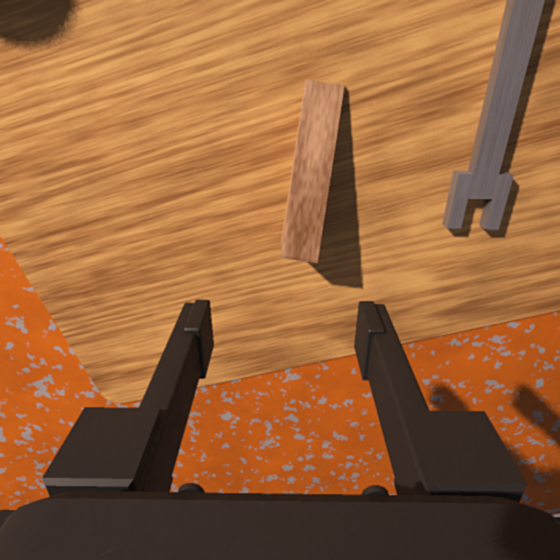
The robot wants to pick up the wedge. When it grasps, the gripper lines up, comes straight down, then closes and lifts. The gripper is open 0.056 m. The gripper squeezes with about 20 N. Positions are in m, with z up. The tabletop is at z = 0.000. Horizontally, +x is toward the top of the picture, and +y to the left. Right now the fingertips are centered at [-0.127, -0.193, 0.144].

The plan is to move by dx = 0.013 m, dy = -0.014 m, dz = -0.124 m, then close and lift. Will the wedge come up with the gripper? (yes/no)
yes

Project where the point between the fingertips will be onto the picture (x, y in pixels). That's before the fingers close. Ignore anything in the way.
[306, 200]

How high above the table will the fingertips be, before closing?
0.020 m

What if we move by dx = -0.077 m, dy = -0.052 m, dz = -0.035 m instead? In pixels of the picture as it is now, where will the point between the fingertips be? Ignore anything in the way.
[377, 407]

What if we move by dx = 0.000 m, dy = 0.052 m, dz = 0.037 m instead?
[114, 387]

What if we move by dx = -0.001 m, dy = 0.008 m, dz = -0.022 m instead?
[265, 298]
